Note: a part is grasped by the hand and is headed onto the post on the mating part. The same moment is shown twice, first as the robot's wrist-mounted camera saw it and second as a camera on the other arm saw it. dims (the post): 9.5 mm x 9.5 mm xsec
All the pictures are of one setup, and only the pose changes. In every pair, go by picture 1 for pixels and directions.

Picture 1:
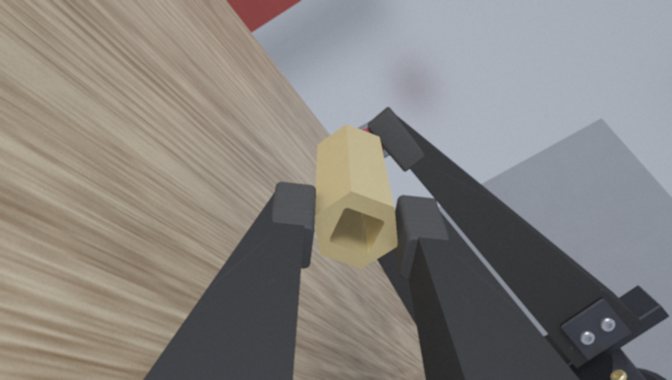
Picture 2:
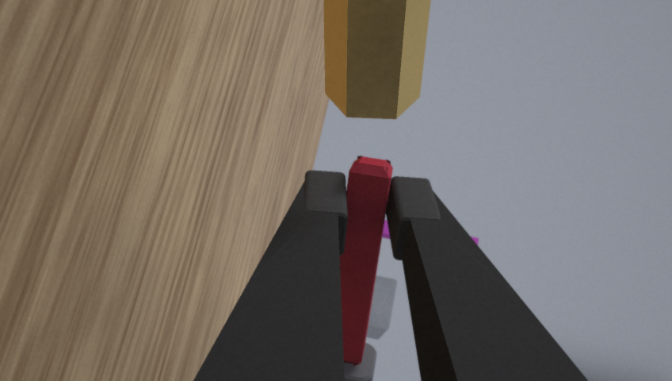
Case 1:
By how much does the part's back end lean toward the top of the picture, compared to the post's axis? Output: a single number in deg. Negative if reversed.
-20
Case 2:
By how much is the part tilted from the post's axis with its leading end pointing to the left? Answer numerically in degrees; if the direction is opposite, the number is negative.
8
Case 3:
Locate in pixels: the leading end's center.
[350, 156]
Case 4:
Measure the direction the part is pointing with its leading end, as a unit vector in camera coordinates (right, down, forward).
[-0.01, -0.48, 0.88]
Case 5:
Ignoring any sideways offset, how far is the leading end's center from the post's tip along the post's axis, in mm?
14.8 mm

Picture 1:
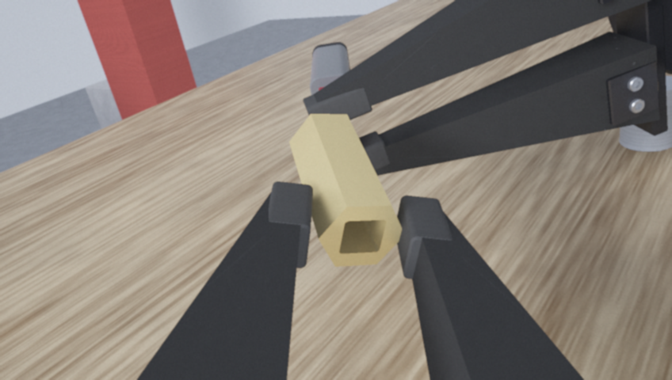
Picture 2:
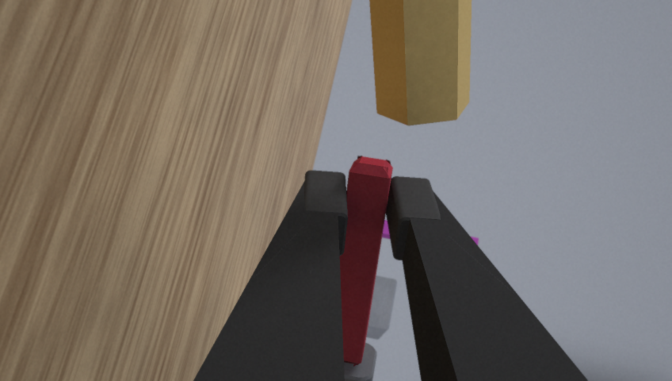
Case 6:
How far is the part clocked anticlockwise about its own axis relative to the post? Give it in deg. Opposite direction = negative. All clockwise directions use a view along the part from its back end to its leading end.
-16
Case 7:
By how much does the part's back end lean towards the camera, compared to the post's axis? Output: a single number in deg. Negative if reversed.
-9
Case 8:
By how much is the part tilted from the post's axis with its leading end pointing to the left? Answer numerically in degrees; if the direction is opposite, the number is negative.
12
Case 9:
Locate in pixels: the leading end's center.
[324, 141]
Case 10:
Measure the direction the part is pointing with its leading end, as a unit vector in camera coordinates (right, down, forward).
[-0.23, -0.61, 0.76]
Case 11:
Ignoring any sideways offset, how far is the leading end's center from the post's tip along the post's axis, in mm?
13.4 mm
